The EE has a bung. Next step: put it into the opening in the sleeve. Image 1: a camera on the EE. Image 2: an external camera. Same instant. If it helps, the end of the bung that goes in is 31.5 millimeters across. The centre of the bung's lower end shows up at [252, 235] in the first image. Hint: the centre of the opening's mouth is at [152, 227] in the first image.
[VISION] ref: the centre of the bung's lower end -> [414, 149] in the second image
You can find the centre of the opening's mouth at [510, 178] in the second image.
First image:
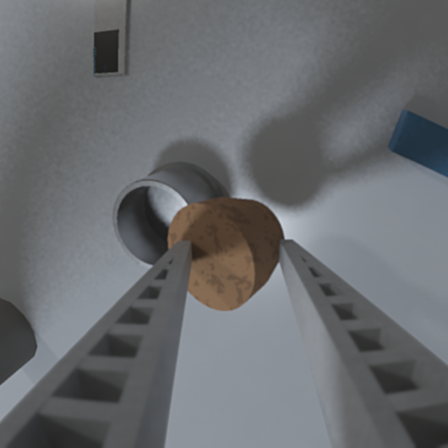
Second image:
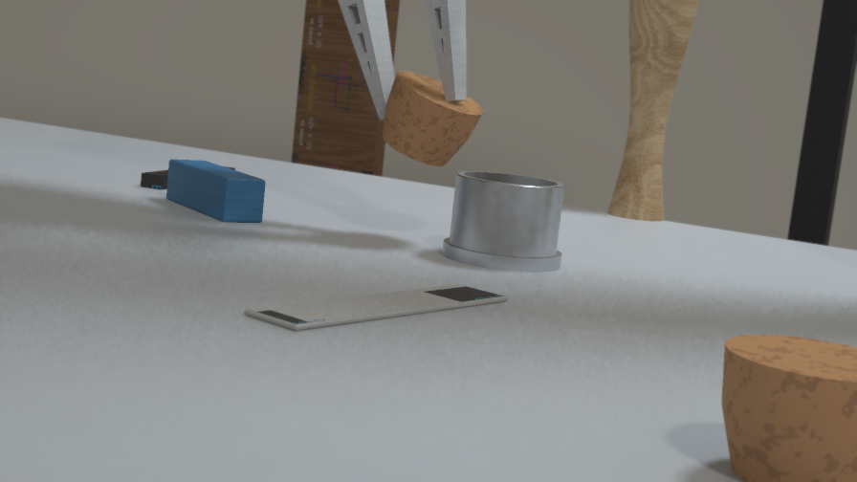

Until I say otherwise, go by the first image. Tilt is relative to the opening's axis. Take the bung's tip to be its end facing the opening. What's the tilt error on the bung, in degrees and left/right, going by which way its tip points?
21° right
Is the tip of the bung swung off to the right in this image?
Yes.
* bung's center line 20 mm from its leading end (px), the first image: [213, 256]
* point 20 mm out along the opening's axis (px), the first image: [124, 245]
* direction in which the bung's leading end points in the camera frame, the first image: [0.64, -0.28, 0.72]
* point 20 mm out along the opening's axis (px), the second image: [517, 120]
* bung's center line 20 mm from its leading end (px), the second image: [437, 99]
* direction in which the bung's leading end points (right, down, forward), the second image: [-0.40, 0.86, 0.32]
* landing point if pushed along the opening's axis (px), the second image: [413, 162]
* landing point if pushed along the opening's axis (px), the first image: [256, 230]
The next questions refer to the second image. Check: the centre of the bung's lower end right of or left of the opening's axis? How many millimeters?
left, 34.4 mm
